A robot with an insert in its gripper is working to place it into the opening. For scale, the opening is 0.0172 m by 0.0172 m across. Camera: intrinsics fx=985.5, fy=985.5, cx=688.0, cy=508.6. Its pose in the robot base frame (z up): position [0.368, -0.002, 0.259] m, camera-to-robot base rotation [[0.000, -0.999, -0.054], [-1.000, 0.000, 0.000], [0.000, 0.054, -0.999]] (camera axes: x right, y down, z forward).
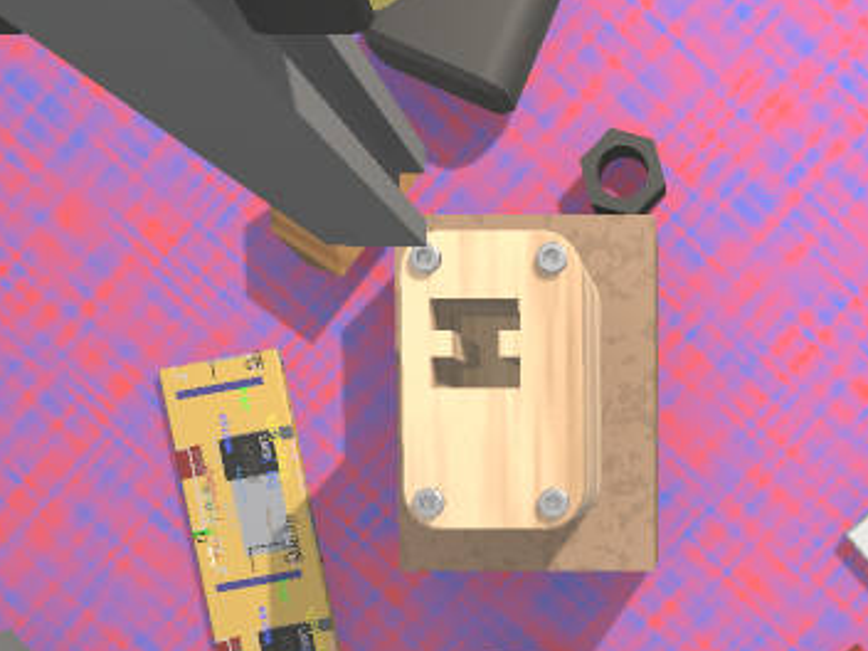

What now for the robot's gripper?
Swing the insert's rear end 4 degrees left, pivoting on its tip. Shift the insert 7.3 mm right and 18.5 mm down in the image. Then push it straight in.
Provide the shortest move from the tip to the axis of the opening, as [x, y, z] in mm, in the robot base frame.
[-18.5, -7.3, 0.0]
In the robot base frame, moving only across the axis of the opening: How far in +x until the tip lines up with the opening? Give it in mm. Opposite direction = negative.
-18.5
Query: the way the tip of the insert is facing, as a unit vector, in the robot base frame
[0.00, 0.06, -1.00]
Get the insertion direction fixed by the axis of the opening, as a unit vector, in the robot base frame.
[0.00, 0.00, -1.00]
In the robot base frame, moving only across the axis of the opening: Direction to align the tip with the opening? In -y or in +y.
-y
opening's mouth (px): [475, 343]
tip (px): [376, 196]
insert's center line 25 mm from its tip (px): [328, 146]
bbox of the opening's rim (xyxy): [429, 297, 520, 388]
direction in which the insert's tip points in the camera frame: [-0.06, -0.06, 1.00]
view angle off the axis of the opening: 14 degrees
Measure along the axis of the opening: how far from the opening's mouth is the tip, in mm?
Hard to tell when looking along the axis: roughly 33 to 54 mm. A side view would settle it.
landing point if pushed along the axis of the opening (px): [435, 245]
